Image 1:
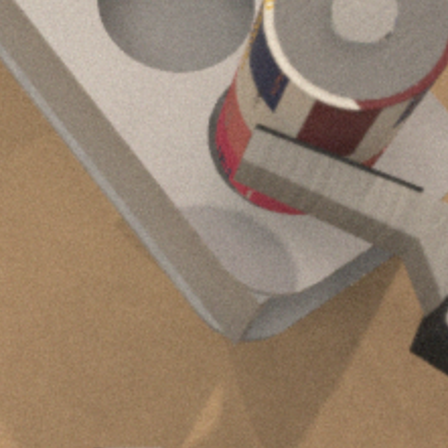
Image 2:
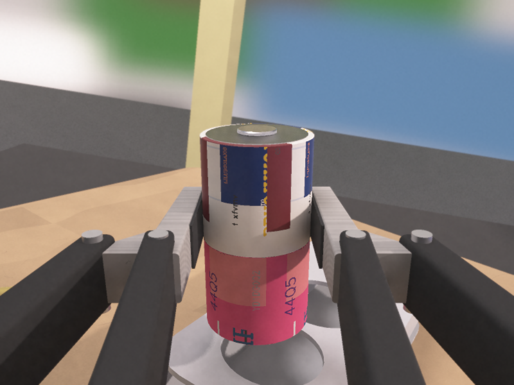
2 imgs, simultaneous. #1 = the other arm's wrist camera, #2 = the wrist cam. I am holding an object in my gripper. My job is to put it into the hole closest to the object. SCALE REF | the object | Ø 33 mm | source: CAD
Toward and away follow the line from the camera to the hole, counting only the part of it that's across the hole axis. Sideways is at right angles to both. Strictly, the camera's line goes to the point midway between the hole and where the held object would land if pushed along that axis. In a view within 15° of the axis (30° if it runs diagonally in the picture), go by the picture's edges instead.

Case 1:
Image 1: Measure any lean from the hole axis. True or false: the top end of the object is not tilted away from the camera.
True
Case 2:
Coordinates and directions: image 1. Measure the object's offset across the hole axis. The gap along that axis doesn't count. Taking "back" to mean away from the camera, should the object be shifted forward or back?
back
